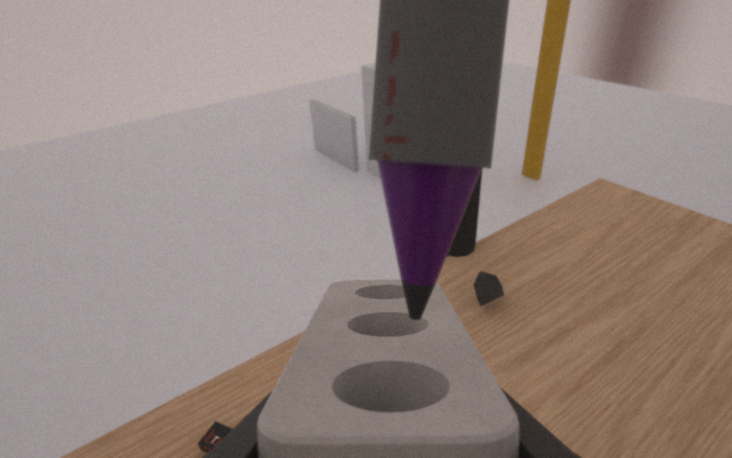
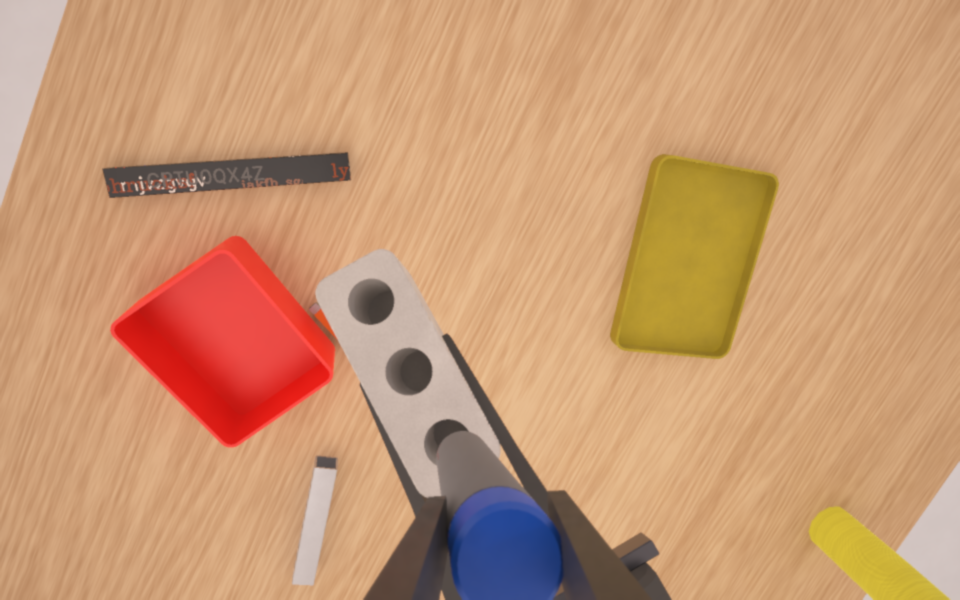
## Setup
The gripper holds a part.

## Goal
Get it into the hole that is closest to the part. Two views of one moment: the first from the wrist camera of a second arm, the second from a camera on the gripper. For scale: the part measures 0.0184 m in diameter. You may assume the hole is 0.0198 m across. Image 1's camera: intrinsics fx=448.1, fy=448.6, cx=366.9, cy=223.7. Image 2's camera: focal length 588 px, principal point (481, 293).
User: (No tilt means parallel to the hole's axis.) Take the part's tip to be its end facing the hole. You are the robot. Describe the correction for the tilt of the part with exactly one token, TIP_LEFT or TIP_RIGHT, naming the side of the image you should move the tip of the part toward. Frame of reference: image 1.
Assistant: TIP_RIGHT
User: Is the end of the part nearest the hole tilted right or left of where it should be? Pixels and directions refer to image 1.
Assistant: left
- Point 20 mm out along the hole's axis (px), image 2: (444, 450)
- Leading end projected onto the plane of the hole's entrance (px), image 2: (460, 444)
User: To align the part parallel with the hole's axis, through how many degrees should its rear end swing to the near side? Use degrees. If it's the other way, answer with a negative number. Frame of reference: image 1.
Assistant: -3
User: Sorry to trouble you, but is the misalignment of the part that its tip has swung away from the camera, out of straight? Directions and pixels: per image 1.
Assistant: Yes
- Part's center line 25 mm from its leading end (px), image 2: (463, 458)
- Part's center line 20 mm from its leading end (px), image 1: (426, 193)
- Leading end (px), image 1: (415, 317)
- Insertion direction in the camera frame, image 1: [0.03, 1.00, 0.08]
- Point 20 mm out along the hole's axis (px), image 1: (387, 266)
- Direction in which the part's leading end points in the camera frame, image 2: [-0.10, 0.13, 0.99]
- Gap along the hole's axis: 12.0 mm
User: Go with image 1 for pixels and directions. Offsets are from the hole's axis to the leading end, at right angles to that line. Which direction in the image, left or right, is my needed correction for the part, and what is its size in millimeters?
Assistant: Left, 4.2 mm
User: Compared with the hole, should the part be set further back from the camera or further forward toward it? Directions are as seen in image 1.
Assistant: Further back
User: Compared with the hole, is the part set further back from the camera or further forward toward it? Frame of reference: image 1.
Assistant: Further forward
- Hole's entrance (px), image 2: (448, 443)
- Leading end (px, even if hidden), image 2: (458, 448)
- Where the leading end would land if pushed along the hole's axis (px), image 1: (416, 390)
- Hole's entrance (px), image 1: (390, 383)
